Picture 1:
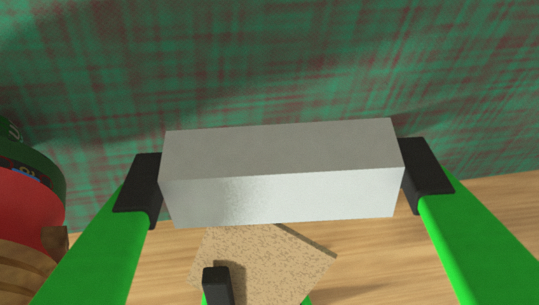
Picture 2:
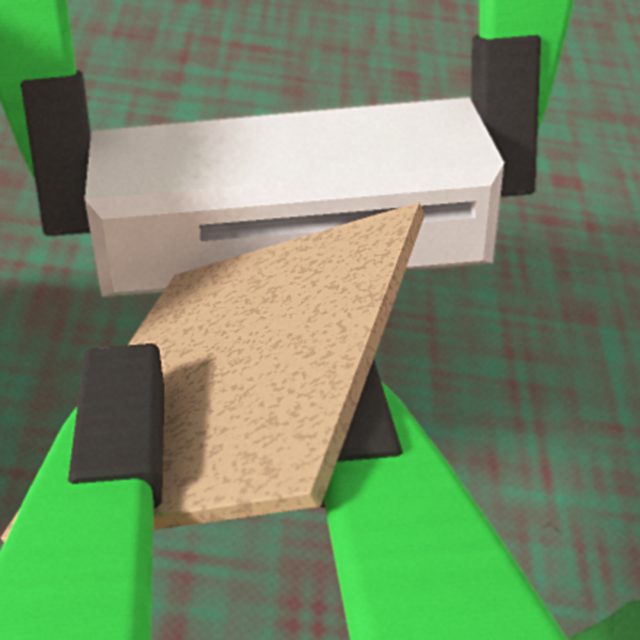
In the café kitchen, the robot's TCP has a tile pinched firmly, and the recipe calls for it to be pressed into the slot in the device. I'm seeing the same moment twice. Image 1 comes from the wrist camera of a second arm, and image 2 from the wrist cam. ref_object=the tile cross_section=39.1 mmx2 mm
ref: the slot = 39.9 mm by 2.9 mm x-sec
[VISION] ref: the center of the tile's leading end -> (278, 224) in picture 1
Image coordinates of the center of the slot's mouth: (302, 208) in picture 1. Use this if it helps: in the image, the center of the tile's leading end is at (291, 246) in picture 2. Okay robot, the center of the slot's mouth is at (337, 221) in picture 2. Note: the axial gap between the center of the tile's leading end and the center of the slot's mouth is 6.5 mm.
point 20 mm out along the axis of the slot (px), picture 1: (302, 244)
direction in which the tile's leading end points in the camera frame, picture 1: [0.31, -0.67, -0.68]
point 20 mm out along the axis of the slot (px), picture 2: (358, 303)
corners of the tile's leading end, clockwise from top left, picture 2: (175, 273), (419, 201), (425, 214), (181, 284)
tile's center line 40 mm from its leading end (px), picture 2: (194, 430)
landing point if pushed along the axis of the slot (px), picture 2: (287, 221)
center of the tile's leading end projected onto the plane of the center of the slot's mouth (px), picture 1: (277, 211)

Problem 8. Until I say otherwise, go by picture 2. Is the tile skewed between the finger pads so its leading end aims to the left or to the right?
right

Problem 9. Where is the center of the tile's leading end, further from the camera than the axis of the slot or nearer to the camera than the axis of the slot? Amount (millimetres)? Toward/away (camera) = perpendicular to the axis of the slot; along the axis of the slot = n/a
nearer, 2 mm

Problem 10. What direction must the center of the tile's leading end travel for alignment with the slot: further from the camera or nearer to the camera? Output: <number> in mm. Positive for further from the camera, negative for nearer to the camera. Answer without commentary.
2

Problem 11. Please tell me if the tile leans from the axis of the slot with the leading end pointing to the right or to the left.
right

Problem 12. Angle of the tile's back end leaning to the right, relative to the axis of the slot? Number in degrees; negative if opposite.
-21

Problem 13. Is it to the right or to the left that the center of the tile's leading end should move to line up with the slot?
right

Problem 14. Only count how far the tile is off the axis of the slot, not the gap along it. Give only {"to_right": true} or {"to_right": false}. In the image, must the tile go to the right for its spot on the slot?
{"to_right": true}

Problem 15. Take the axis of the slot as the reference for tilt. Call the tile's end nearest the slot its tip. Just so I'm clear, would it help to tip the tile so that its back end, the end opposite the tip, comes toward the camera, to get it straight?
No

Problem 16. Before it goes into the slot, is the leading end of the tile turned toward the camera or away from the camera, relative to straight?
away

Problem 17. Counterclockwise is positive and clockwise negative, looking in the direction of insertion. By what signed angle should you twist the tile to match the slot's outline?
-25°

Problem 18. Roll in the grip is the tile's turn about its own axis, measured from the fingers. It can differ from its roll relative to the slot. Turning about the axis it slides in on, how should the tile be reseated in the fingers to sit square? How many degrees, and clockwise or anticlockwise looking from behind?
24 degrees clockwise

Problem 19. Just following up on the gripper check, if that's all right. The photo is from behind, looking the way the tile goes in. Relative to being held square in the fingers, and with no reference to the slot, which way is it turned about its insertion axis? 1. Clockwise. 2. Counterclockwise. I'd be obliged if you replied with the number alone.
2
